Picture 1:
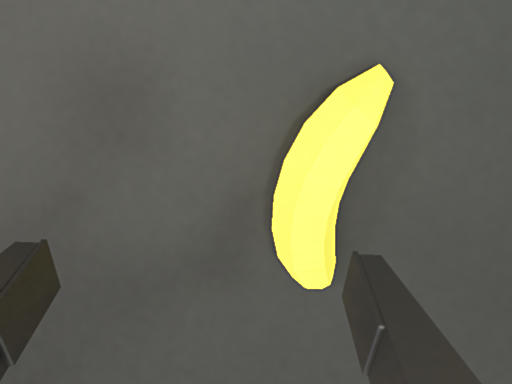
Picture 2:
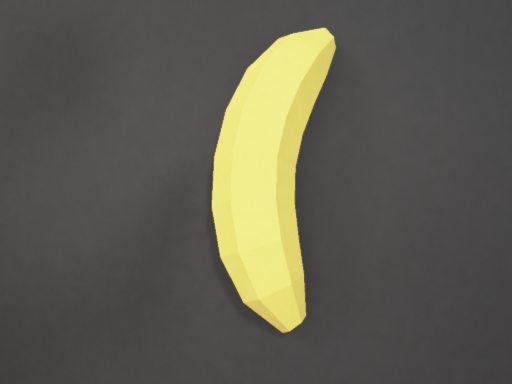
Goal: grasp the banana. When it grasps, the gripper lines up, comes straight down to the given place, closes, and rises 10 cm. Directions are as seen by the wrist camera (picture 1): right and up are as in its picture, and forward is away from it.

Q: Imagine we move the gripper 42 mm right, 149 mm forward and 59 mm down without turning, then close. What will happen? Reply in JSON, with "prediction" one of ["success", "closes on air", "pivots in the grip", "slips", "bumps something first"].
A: {"prediction": "closes on air"}

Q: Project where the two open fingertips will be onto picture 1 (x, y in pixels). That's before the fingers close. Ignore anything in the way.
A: (239, 309) and (355, 312)

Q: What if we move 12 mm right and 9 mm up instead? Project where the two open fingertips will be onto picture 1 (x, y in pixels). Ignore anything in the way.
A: (100, 230) and (391, 241)

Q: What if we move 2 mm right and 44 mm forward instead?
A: (122, 241) and (325, 249)

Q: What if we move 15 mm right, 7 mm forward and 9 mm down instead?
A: (121, 291) and (392, 300)

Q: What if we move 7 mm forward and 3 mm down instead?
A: (68, 268) and (340, 278)

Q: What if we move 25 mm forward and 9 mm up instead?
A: (95, 222) and (328, 231)

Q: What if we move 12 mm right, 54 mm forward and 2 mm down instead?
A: (155, 242) and (343, 249)

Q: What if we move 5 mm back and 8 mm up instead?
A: (44, 235) and (351, 246)
